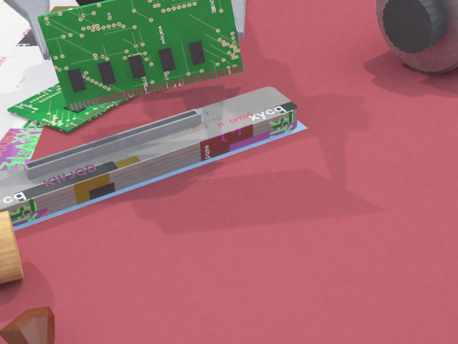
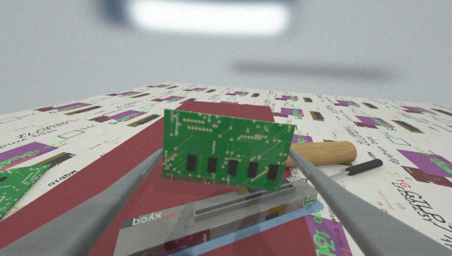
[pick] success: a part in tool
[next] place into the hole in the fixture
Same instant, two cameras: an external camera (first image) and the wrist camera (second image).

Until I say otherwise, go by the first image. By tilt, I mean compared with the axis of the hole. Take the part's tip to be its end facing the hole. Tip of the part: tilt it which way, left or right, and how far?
7.4° to the left
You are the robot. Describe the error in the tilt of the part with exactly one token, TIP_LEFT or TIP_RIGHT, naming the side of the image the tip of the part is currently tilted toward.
TIP_RIGHT
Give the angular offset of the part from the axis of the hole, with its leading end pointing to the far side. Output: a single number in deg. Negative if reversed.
+3.1
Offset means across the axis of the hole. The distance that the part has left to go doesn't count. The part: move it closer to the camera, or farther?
Closer
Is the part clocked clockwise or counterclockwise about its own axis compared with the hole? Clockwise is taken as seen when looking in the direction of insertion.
Clockwise
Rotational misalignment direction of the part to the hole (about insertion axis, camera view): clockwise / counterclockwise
clockwise
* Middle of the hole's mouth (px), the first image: [115, 138]
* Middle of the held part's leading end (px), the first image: [156, 90]
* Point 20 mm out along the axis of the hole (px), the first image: [110, 101]
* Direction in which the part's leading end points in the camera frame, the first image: [0.16, 0.77, 0.62]
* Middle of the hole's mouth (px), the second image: [249, 197]
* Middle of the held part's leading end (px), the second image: [221, 184]
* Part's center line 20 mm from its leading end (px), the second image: [224, 159]
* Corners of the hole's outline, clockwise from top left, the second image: [195, 211], [291, 184], [293, 186], [196, 214]
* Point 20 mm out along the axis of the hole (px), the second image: [250, 176]
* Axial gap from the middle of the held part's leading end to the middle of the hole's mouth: 18.3 mm
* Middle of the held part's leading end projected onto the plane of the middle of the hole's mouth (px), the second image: [221, 205]
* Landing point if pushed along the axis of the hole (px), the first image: [159, 124]
